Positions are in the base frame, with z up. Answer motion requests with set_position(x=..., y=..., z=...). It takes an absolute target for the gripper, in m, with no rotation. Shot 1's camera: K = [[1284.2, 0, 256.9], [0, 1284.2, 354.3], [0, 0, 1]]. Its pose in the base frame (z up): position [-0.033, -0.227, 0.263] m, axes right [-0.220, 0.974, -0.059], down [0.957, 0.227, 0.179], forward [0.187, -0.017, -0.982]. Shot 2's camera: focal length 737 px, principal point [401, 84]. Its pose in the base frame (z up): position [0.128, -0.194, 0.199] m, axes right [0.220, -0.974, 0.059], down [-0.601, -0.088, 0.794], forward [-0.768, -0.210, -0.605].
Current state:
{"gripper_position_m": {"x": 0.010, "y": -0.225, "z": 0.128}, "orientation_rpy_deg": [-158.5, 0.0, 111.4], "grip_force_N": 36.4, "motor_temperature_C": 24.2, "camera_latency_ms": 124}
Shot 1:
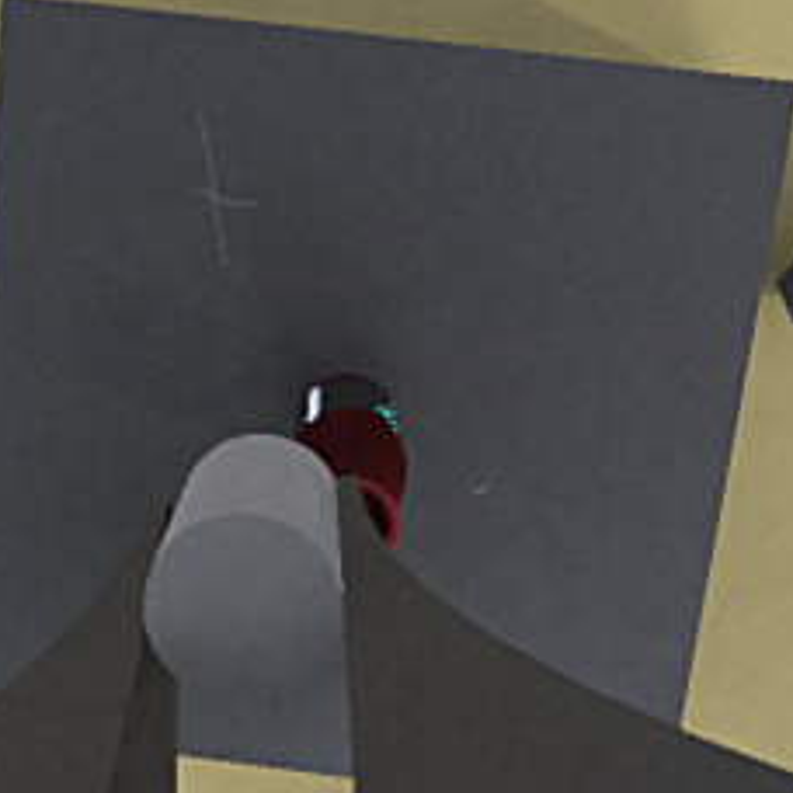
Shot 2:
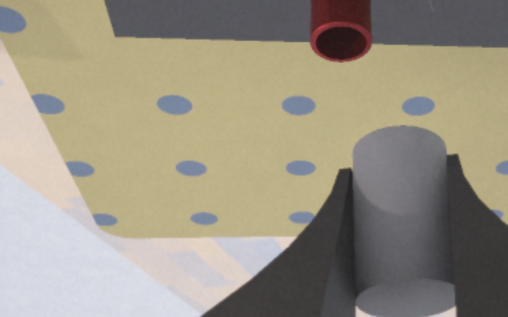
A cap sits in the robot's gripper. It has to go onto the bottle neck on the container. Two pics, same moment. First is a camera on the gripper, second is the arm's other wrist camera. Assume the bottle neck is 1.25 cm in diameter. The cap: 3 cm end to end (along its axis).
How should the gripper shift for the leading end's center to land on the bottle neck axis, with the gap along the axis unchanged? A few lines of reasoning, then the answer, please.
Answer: Now at {"x": 0.010, "y": -0.225, "z": 0.128}
Move by {"x": 0.006, "y": 0.012, "z": 0.000}
x: 0.010 + 0.006 = 0.016
y: -0.225 + 0.012 = -0.213
z: 0.128 + 0.000 = 0.128
So: set_position(x=0.016, y=-0.213, z=0.128)
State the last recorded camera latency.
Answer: 124 ms
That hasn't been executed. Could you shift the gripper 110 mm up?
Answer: set_position(x=0.010, y=-0.225, z=0.238)
